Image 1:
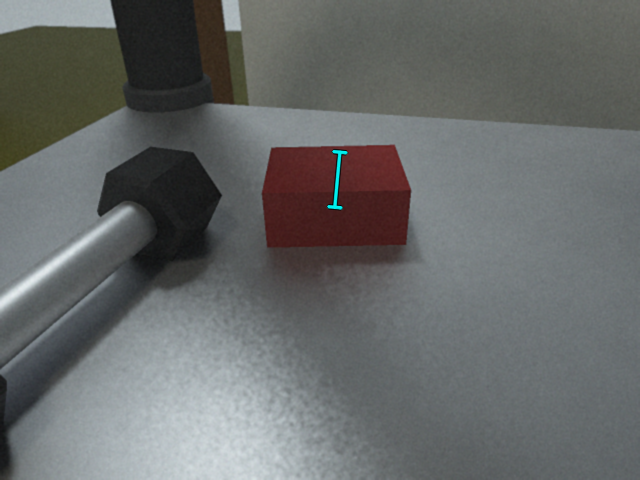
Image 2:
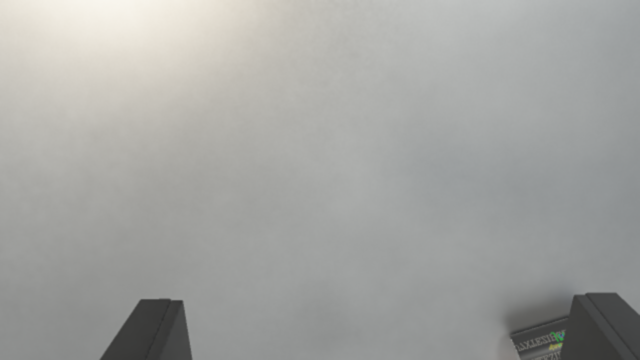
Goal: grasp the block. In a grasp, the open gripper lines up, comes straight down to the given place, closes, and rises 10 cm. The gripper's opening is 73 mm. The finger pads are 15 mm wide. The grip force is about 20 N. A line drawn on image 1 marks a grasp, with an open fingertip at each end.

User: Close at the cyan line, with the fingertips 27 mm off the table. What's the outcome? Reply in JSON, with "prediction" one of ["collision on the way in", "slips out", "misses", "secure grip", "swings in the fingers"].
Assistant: {"prediction": "secure grip"}
